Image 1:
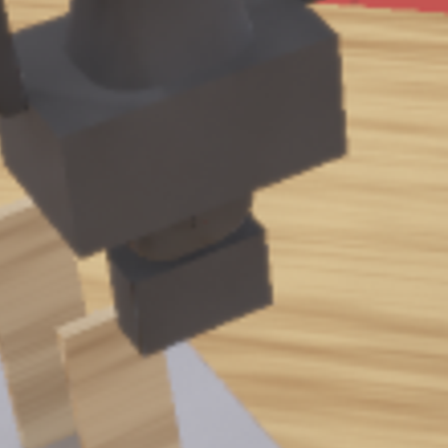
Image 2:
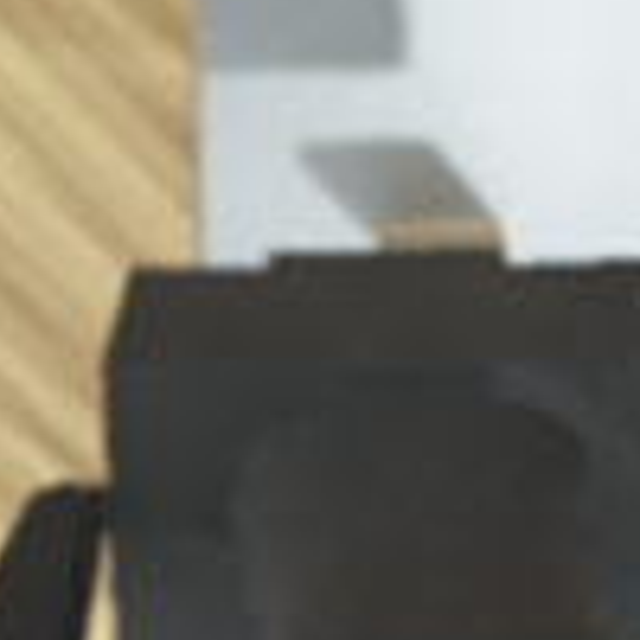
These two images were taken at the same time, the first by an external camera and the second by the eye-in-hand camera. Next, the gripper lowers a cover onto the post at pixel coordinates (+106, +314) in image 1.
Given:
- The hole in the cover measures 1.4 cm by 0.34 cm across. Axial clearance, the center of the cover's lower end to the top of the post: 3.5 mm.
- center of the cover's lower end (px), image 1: [196, 315]
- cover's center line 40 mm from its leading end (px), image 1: [160, 47]
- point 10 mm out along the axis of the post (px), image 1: [93, 251]
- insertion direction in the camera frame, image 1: [0.06, 0.79, 0.62]
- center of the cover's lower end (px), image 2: [383, 293]
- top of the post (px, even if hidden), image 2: [474, 396]
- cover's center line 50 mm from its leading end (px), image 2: [426, 607]
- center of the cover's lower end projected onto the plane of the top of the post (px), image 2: [381, 277]
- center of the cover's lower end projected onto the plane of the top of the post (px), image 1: [199, 337]
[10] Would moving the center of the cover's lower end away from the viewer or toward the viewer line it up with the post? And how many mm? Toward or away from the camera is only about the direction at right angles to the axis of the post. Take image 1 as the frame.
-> away, 7.9 mm
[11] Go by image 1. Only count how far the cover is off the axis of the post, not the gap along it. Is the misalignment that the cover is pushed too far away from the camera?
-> No
